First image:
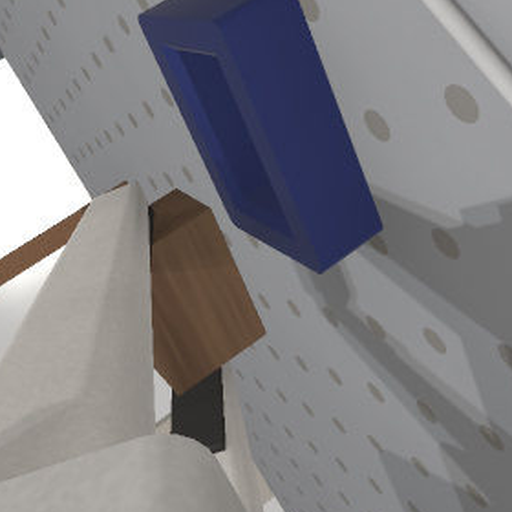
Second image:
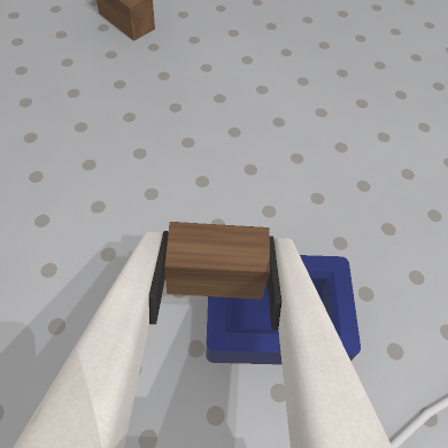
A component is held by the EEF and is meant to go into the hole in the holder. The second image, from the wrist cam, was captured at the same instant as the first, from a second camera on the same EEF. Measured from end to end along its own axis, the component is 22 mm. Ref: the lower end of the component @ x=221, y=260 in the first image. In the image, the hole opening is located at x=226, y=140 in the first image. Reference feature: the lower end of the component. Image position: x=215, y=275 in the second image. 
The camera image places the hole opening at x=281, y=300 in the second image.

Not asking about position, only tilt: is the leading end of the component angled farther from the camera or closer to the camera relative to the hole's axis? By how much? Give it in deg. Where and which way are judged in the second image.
0°
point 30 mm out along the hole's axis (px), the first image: x=92, y=226
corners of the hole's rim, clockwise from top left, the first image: x=168, y=54, x=214, y=63, x=286, y=229, x=236, y=204
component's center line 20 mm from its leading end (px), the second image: x=218, y=248
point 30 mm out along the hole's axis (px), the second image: x=295, y=264
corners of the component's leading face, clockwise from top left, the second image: x=171, y=252, x=261, y=257, x=261, y=299, x=166, y=294
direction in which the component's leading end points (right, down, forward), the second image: [-0.07, 0.58, 0.81]
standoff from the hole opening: 9.8 mm
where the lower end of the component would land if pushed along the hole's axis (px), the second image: x=214, y=286
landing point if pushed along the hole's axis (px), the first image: x=260, y=234
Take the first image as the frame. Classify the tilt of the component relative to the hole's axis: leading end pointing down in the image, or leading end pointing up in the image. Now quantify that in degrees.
down, 1°
